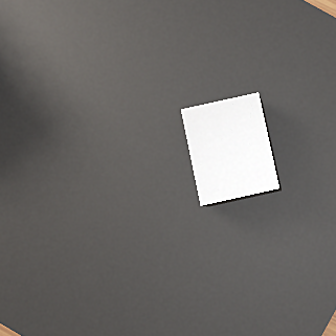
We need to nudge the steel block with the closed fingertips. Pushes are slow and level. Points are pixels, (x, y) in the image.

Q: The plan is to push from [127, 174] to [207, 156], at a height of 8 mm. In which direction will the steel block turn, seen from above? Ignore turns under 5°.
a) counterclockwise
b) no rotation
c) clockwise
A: b
